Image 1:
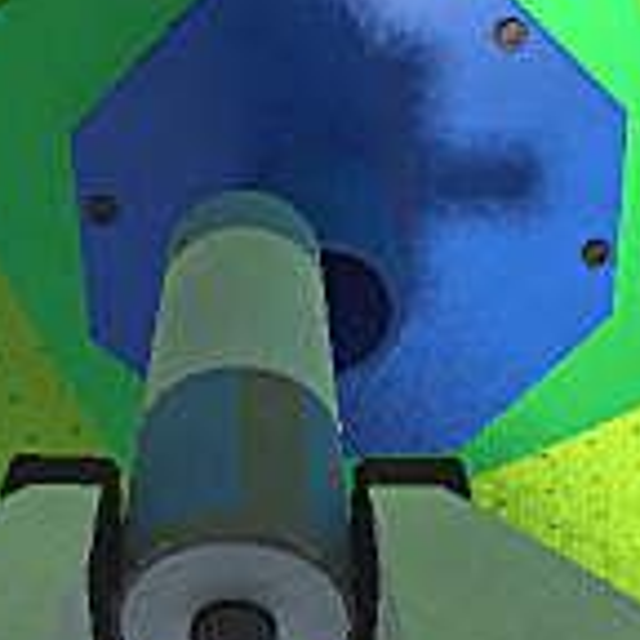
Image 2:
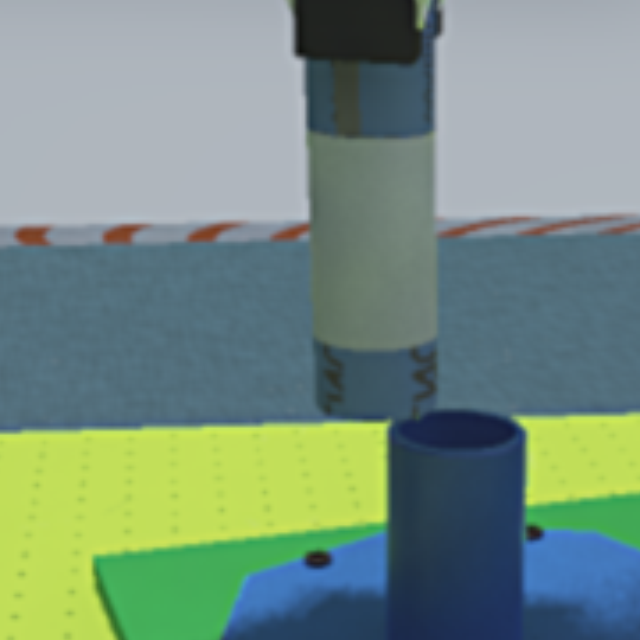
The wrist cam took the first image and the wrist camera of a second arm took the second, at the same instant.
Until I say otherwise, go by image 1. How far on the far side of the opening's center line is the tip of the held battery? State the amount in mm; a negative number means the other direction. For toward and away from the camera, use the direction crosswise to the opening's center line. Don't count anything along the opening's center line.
-11.9
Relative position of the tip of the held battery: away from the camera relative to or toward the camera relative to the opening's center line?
Toward
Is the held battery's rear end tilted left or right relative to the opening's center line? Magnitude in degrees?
0.0°
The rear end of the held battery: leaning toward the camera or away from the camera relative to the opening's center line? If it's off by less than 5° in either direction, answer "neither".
neither
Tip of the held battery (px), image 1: [244, 259]
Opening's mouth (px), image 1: [320, 314]
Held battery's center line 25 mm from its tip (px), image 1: [241, 361]
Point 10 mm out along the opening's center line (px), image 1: [324, 352]
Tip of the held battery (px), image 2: [376, 404]
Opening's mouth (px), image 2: [457, 430]
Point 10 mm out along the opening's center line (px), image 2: [458, 370]
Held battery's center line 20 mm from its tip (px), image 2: [374, 276]
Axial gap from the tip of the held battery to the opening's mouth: 6.9 mm
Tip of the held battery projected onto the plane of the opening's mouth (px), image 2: [376, 447]
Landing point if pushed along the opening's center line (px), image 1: [244, 235]
